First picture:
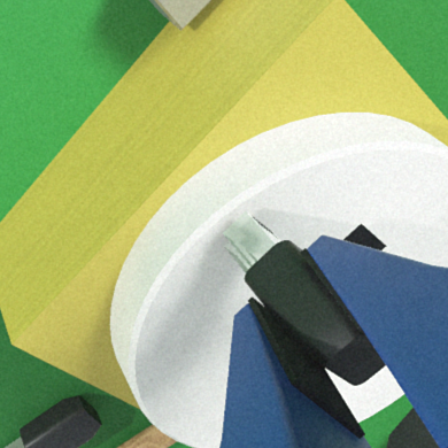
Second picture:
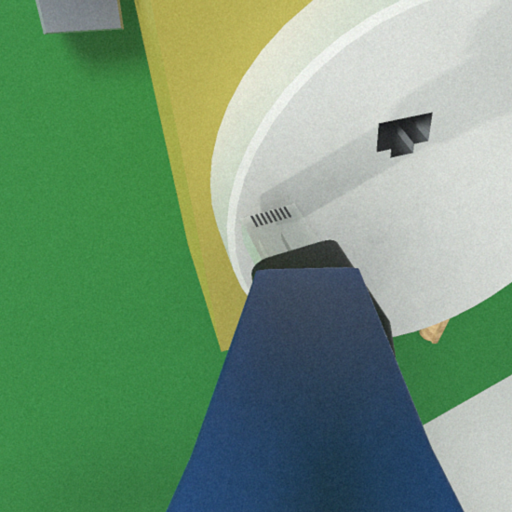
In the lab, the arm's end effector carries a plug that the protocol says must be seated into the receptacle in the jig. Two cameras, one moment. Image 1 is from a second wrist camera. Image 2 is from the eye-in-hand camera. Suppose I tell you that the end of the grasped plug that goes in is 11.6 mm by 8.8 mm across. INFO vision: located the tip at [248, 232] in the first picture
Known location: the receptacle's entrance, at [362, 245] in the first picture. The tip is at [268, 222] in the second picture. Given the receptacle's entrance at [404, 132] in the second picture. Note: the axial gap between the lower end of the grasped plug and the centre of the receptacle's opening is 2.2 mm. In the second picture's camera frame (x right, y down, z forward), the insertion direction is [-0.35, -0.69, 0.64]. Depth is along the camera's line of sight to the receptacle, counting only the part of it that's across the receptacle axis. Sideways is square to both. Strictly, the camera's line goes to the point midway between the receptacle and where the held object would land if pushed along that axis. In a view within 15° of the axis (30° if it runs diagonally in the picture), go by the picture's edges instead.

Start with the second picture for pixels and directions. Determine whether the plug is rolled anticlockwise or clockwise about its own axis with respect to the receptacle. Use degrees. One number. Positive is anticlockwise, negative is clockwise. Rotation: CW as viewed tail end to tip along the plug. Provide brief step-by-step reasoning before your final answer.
Across its tip, its midline runs from [241, 229] to [294, 214]
Matched to the receptacle, that would run from [241, 229] to [294, 214]
So it's rolled about 0°
Final answer: 0

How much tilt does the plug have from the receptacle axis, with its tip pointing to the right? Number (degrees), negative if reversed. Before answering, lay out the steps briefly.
Tip at [268, 222]
10 mm back along its center line: [286, 253]
If it were straight, that would be at [282, 254]
The difference has a component of 3.0 px to the right
At about 5.1 px/mm, that's 3.0 / 5.1 = 0.6 mm
Its tail end leans asin(0.6 / 10) = 3° that way, so its tip points to the left
Final answer: -3

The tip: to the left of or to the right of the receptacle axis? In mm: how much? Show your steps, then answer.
Tip at [268, 222], receptacle at [404, 132]
Gap along the axis ≈ 2.2 mm
Pushed straight in, it lands at [265, 215]
Its miss has a component of 162.1 px to the left
Scale that way ≈ 4.9 px/mm
Offset = 162.1 / 4.9 = 33.1 mm
Final answer: Left, 33.1 mm
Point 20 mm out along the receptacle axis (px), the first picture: [413, 295]
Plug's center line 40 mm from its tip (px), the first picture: [353, 353]
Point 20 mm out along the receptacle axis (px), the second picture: [451, 190]
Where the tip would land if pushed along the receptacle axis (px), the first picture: [244, 227]
